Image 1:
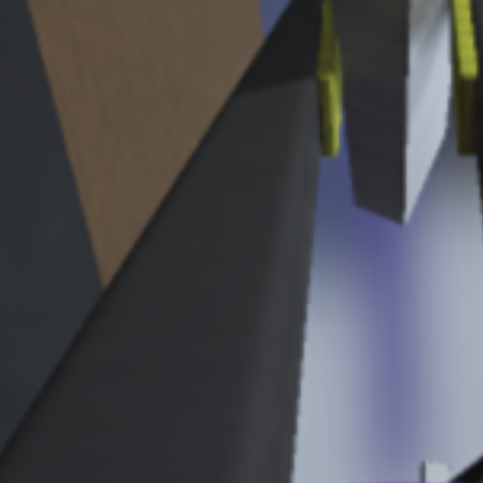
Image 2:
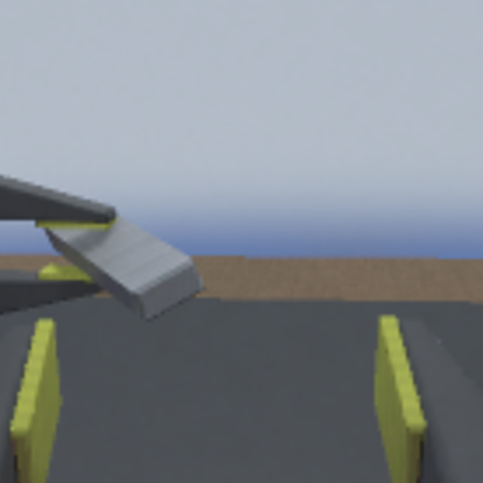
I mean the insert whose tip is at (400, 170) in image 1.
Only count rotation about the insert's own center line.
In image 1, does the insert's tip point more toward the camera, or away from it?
away
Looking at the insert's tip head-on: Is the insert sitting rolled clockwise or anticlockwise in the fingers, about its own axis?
anticlockwise
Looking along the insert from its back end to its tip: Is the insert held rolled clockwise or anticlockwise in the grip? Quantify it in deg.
clockwise, 24°
